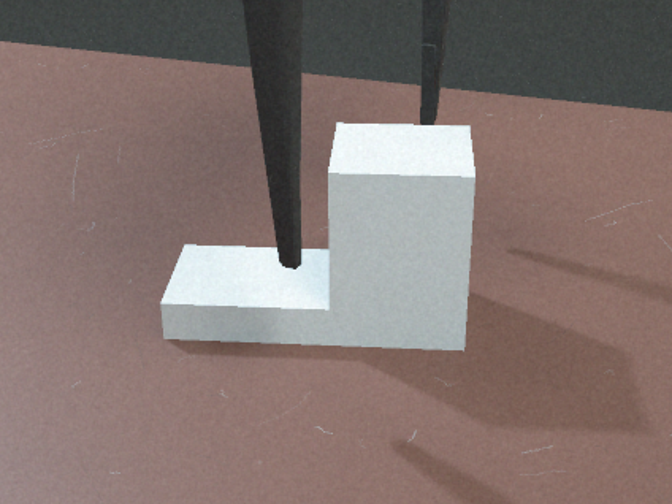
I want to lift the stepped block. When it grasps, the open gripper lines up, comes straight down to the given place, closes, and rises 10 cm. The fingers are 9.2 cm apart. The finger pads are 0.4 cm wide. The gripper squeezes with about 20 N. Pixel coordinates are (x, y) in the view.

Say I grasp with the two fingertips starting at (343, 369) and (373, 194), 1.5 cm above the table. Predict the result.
It's held firmly, and lifts cleanly.
